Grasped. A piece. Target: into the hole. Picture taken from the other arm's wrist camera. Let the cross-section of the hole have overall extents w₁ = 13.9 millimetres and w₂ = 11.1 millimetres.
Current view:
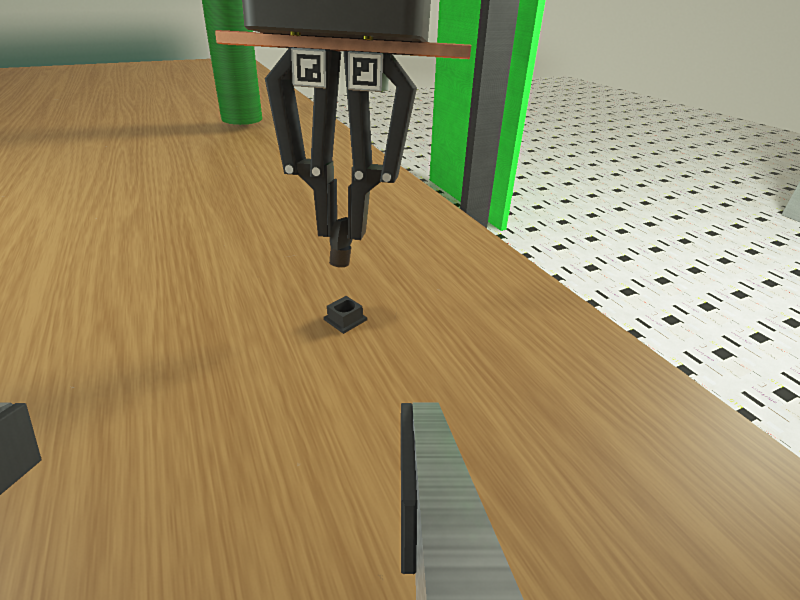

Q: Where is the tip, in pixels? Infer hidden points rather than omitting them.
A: (339, 263)
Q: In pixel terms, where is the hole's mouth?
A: (344, 305)
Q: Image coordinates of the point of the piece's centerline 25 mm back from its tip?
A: (343, 224)
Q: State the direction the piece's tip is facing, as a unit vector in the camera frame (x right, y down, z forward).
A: [-0.16, 0.88, 0.46]
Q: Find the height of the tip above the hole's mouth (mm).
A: 31.2 mm
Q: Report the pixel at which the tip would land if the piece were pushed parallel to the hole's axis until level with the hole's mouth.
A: (342, 304)
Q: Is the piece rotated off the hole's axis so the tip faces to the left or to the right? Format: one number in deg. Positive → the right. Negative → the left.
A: -9
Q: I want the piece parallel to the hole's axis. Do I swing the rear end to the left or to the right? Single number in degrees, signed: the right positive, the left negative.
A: -9
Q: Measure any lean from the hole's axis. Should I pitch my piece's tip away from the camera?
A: Yes.
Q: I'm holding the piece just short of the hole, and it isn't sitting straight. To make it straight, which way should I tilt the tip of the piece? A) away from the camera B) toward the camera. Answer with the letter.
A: A
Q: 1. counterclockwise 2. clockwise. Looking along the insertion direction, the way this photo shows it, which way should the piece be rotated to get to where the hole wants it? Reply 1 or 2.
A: 2
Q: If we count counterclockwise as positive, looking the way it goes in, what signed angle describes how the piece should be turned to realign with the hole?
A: -13°
